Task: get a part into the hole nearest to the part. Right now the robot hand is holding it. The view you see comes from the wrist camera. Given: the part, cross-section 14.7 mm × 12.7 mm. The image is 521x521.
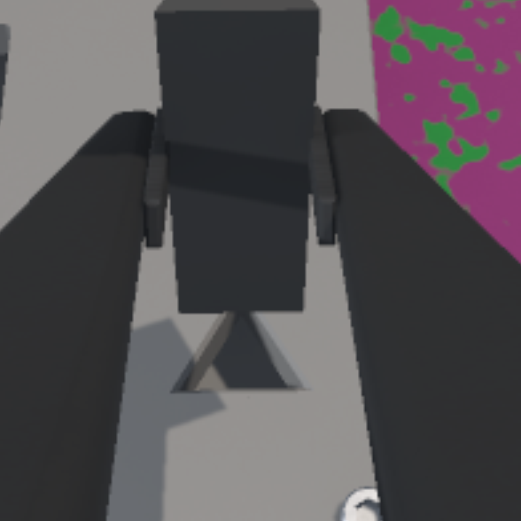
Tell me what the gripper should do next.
It's lined up and straight, so slide it straight in.

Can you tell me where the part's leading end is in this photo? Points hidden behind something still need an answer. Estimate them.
[240, 280]

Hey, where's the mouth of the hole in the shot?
[241, 353]

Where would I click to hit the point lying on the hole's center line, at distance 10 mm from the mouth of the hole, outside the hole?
[241, 316]

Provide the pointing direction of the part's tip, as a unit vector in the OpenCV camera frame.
[0.00, 0.64, 0.77]

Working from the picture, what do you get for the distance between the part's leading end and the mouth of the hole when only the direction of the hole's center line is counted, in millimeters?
19 mm

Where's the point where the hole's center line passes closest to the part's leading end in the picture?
[240, 280]

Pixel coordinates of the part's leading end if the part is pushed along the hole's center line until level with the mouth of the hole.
[241, 353]

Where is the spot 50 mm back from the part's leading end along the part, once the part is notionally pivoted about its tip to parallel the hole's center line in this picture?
[237, 16]
